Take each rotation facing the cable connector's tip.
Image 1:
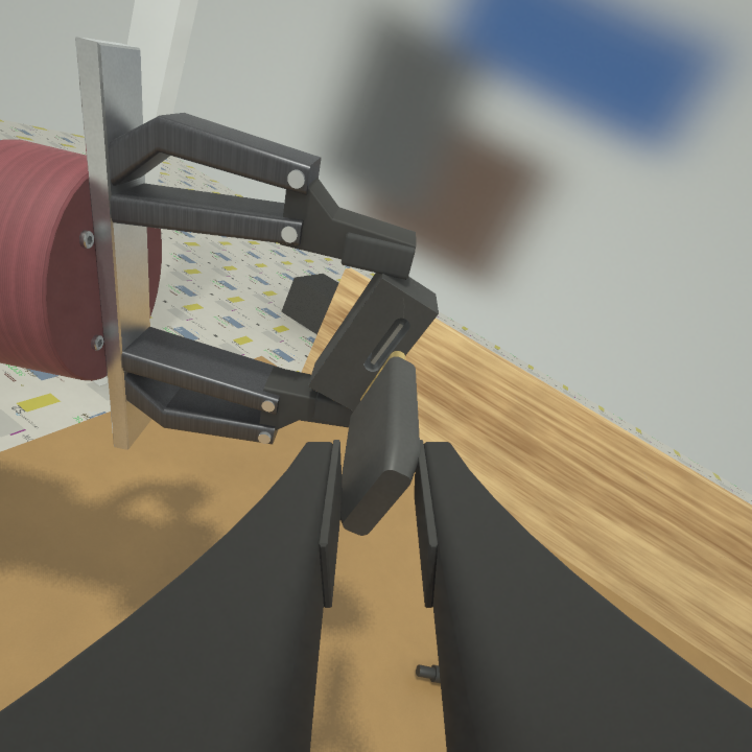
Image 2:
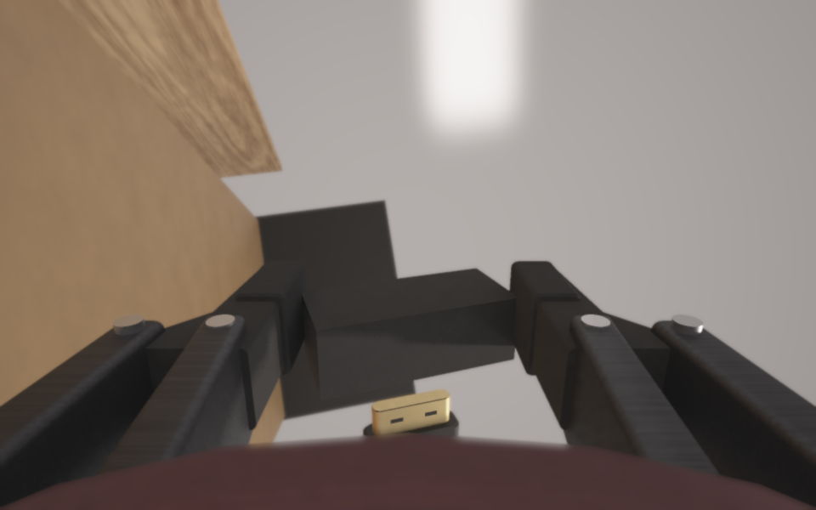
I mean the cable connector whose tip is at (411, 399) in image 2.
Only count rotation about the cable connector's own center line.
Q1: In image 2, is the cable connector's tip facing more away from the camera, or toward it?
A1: toward
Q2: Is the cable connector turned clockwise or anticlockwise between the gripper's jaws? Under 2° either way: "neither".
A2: anticlockwise
